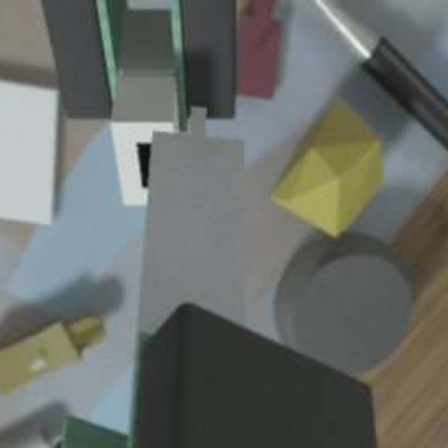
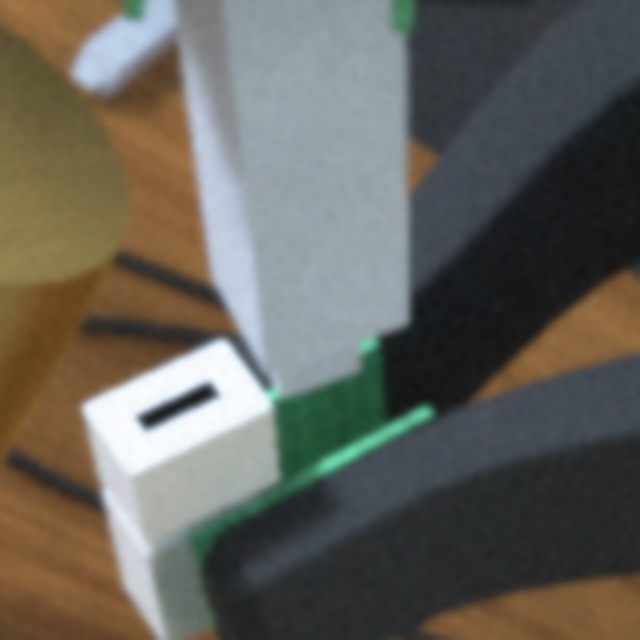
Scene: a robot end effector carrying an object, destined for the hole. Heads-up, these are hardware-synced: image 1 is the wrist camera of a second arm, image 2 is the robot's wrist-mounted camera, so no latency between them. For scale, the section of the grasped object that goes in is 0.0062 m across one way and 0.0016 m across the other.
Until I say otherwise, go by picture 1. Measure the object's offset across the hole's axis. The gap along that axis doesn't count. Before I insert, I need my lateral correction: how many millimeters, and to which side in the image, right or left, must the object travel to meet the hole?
5.5 mm, left

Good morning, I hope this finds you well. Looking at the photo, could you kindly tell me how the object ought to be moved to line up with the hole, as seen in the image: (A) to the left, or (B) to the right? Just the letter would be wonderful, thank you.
A

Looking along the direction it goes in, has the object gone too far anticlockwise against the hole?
No

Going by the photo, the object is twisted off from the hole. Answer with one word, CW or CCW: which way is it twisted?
CW

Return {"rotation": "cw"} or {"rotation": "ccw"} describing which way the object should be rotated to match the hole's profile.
{"rotation": "ccw"}

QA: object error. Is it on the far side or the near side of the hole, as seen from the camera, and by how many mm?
Near side, 8.9 mm

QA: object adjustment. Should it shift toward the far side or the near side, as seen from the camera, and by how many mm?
Far side, 8.9 mm
